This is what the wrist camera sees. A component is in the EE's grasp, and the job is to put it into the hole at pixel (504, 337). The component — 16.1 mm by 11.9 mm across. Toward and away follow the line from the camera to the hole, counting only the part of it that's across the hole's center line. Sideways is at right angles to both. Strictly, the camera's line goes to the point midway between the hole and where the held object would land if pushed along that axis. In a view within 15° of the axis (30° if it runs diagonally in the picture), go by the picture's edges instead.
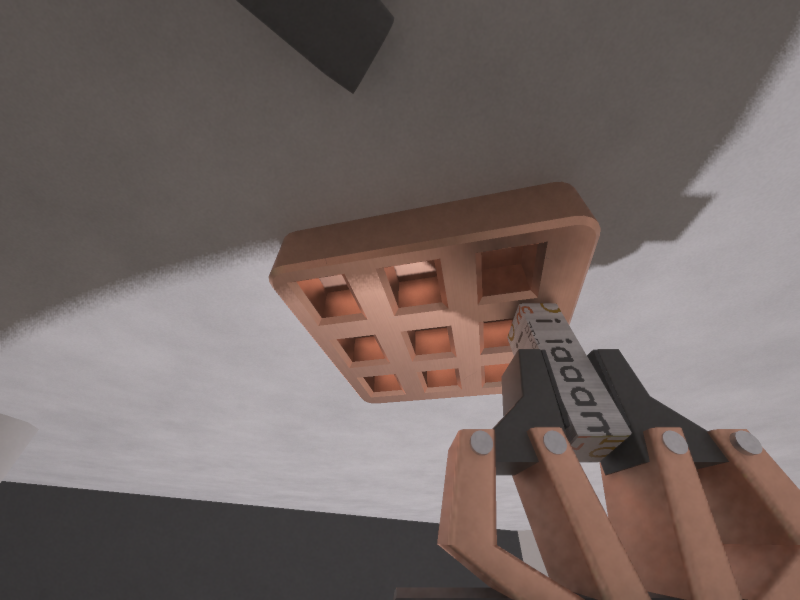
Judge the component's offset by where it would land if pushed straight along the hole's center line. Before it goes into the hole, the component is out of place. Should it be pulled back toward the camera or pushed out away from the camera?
Pushed out

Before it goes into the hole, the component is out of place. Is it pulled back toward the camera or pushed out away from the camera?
Pulled back

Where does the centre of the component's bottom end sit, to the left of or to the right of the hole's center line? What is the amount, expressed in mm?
right, 9.5 mm

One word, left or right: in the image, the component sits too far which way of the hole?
right

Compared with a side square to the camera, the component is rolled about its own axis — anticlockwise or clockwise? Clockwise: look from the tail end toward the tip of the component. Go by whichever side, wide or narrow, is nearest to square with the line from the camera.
clockwise

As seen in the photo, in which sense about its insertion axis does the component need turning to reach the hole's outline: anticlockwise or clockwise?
anticlockwise

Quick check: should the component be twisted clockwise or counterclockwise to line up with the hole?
counterclockwise

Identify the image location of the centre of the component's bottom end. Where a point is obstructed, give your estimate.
(530, 320)

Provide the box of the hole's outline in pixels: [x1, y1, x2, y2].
[484, 319, 528, 352]

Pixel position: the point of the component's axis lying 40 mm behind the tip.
(585, 441)

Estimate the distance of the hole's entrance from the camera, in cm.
11.9 cm

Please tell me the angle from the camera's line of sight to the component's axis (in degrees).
51°

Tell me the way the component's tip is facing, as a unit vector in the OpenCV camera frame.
[-0.02, -0.68, 0.74]

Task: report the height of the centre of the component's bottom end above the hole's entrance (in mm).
1.3 mm

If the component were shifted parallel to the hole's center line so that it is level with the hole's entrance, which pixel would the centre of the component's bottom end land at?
(529, 317)

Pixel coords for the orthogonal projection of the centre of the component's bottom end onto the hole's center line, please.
(505, 340)
